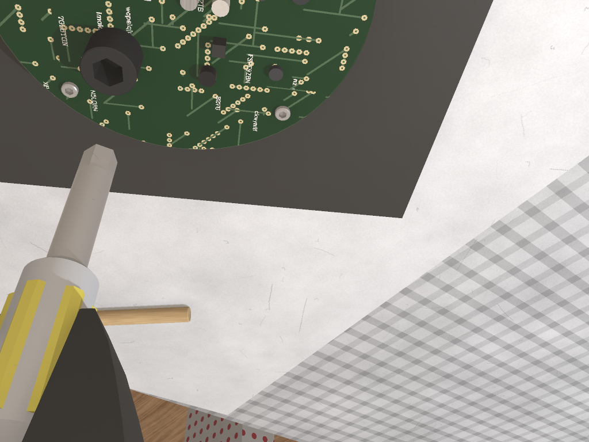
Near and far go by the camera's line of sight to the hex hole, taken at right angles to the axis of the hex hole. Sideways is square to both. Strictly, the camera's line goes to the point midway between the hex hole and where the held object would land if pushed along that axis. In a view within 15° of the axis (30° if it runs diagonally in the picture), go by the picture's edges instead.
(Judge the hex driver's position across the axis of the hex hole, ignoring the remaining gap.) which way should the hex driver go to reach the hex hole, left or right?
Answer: left
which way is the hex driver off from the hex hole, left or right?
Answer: right
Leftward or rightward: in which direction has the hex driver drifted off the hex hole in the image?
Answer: Rightward
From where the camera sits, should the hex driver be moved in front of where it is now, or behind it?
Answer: in front
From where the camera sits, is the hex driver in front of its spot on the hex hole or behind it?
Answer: behind
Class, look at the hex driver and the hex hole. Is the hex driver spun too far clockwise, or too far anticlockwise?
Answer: anticlockwise
